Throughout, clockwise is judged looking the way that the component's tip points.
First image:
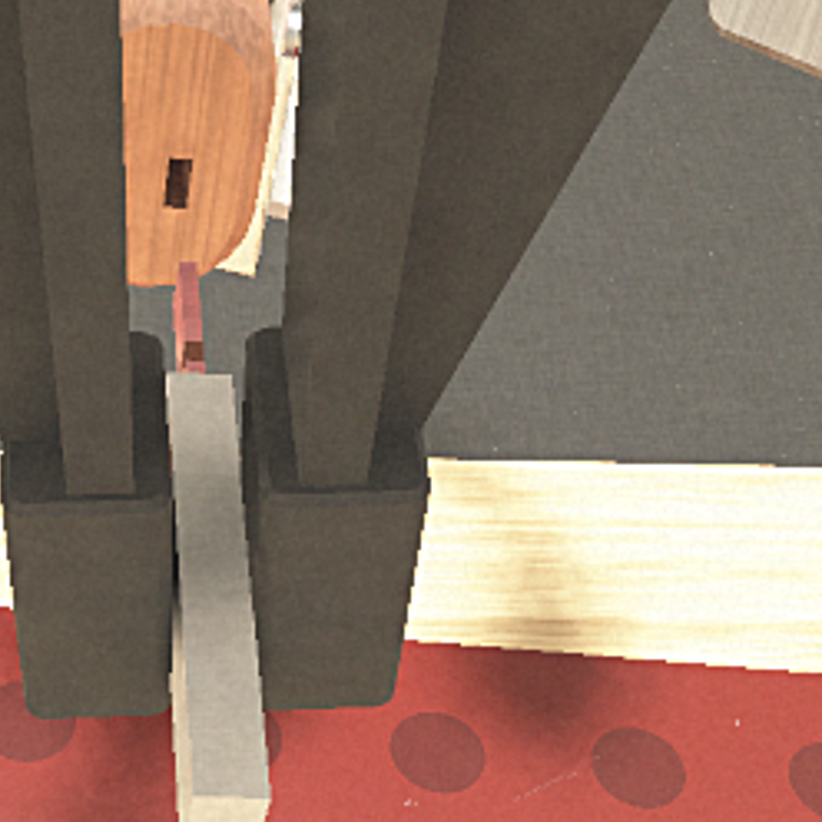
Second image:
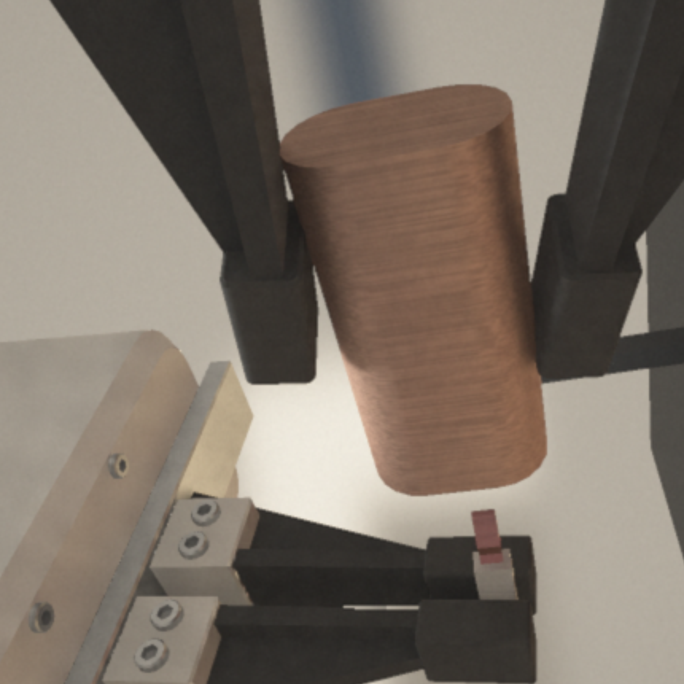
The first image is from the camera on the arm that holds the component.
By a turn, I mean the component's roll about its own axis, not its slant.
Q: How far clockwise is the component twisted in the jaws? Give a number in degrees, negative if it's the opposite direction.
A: +6
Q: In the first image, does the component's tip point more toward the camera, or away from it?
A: away
